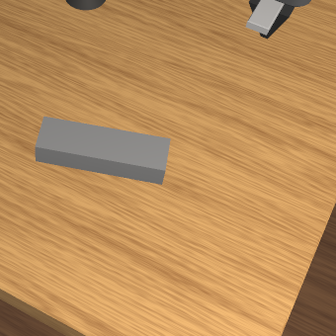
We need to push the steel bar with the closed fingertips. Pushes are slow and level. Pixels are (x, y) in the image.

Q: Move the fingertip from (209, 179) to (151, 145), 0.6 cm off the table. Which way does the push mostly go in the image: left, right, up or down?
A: left

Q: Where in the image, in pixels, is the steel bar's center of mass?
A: (102, 150)

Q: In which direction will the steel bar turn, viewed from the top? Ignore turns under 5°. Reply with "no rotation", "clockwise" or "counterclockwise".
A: counterclockwise
